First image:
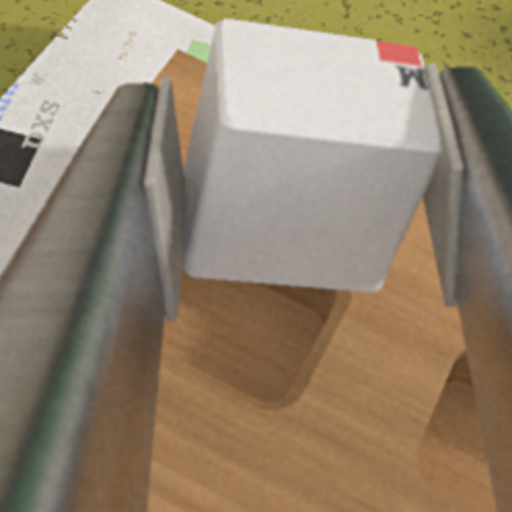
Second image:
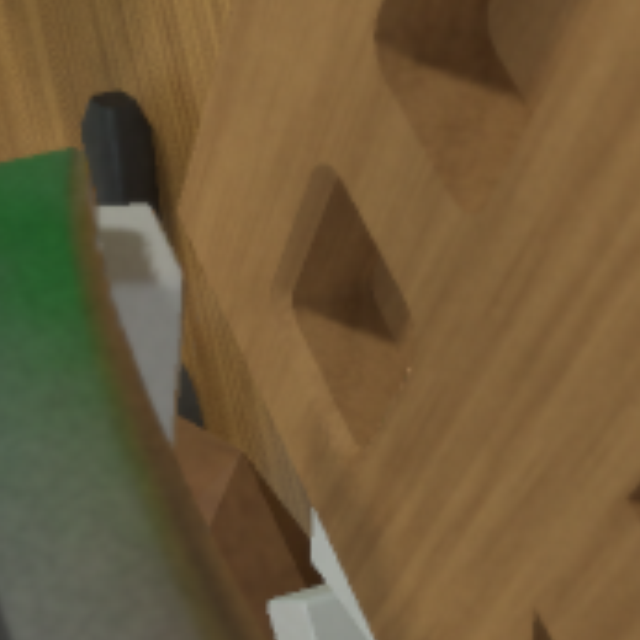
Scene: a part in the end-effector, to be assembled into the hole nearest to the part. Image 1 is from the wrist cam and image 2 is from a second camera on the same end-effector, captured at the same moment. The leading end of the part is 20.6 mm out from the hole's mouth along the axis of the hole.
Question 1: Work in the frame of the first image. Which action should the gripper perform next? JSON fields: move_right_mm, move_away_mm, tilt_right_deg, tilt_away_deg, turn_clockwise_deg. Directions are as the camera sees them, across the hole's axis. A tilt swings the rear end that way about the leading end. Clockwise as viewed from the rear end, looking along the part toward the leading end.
{"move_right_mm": -4.7, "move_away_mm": 1.2, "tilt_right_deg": -3, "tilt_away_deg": -12, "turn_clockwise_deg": 29}
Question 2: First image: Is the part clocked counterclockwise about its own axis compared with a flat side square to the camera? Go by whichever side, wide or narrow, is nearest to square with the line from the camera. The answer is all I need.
Yes
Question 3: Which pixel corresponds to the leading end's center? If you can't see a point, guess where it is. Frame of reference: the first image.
(279, 231)
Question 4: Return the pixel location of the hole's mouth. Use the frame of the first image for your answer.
(226, 296)
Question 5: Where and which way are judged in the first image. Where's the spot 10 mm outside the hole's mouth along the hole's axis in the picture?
(233, 259)
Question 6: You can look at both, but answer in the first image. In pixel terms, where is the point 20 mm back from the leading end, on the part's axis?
(320, 105)
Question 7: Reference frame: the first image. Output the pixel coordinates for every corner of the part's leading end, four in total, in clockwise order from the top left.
(185, 173), (359, 191), (377, 291), (187, 276)
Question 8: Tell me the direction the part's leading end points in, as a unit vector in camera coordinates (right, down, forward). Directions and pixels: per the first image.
[-0.24, 0.70, 0.67]
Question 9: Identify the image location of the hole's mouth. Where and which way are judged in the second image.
(336, 320)
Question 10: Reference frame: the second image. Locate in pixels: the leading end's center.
(162, 339)
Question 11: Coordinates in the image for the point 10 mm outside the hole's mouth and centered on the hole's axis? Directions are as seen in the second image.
(250, 341)
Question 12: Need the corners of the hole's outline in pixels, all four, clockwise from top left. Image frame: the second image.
(325, 168), (412, 334), (347, 462), (273, 308)
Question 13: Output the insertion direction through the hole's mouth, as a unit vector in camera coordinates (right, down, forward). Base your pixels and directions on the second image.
[0.94, -0.22, 0.25]
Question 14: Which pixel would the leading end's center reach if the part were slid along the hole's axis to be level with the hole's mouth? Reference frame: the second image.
(346, 293)
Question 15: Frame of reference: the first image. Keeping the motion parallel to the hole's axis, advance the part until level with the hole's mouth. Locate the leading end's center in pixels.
(258, 311)
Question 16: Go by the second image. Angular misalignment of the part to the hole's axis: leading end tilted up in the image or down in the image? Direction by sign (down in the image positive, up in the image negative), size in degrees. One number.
11
